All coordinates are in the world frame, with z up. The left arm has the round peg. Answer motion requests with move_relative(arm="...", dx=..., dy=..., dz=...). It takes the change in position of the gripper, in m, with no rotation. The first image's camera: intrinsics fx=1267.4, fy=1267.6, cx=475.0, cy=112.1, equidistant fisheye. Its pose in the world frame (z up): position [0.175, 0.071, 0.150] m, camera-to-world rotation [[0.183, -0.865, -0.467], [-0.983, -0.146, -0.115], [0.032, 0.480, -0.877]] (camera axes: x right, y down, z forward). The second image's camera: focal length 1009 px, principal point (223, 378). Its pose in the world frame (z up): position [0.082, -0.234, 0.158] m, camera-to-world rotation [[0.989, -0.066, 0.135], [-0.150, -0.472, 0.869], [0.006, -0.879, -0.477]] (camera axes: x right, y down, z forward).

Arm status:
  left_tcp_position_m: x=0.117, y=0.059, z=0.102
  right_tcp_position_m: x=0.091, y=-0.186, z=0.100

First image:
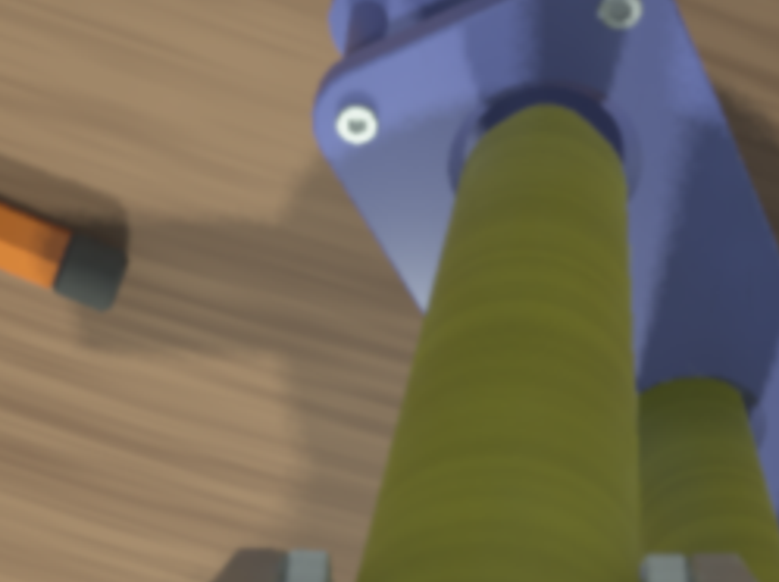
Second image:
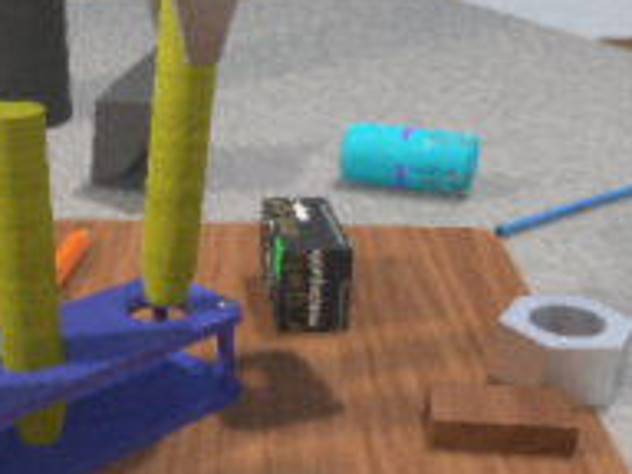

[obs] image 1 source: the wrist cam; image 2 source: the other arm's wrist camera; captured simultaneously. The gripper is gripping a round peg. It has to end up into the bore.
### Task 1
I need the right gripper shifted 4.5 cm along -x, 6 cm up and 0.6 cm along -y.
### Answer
move_relative(arm="right", dx=-0.045, dy=-0.006, dz=0.060)

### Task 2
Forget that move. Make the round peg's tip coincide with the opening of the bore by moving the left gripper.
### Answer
move_relative(arm="left", dx=-0.002, dy=0.000, dz=-0.001)
